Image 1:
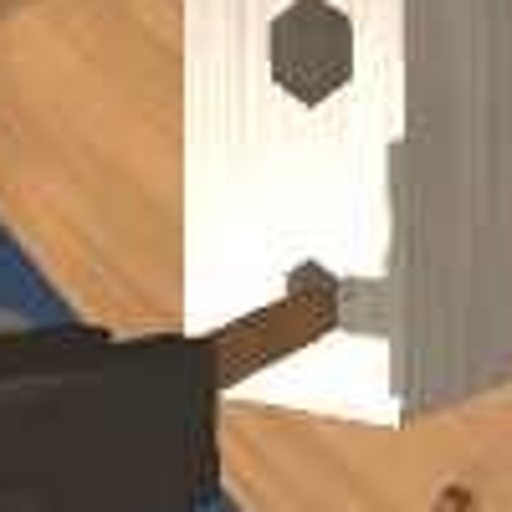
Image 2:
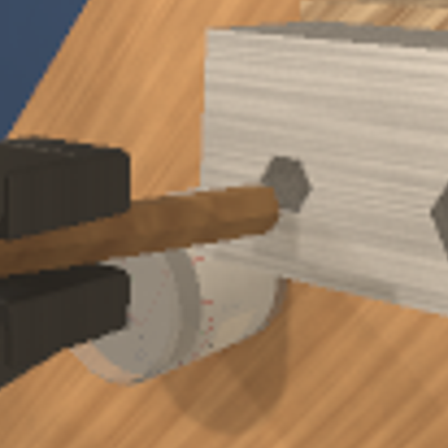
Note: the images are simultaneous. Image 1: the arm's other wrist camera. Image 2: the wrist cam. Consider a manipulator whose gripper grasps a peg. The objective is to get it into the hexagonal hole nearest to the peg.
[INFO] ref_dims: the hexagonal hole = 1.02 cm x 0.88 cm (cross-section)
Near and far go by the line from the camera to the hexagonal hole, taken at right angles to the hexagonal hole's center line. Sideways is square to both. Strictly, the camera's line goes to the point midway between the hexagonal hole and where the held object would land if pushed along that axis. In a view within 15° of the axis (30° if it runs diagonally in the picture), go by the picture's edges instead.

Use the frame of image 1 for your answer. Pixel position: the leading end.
(317, 310)
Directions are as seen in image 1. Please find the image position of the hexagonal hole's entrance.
(310, 293)
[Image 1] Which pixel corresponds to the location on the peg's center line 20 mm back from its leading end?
(226, 356)
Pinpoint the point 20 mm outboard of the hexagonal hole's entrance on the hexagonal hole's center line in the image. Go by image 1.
(223, 310)
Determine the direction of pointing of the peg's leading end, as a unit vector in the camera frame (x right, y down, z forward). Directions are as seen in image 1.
[0.72, -0.19, 0.67]
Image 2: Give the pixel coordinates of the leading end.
(262, 208)
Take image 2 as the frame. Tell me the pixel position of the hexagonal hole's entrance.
(284, 185)
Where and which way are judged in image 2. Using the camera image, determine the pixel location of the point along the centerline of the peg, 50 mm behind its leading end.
(5, 244)
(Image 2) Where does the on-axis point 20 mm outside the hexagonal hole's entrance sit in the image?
(212, 205)
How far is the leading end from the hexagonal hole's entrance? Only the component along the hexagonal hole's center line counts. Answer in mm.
3.5 mm
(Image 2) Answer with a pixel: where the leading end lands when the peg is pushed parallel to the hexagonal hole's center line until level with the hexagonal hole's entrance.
(274, 204)
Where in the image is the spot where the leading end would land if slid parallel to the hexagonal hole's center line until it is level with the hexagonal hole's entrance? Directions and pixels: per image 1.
(331, 307)
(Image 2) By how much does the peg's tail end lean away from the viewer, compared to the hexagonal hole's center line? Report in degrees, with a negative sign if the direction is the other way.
+9.0
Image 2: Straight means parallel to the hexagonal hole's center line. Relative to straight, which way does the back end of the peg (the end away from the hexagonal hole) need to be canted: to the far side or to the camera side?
Camera side
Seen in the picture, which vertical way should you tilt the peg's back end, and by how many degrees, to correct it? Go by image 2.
Down, 5.5°
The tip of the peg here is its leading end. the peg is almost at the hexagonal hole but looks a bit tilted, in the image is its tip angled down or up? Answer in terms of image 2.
its tip is angled down.
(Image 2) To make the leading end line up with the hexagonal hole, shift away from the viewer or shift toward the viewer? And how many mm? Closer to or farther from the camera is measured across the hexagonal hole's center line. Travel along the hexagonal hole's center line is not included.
Toward, 3.2 mm
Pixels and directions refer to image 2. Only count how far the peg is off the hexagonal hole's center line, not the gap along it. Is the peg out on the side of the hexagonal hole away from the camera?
Yes
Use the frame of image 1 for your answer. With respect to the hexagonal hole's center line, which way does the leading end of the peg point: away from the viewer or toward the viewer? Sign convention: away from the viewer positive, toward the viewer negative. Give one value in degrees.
-4.2
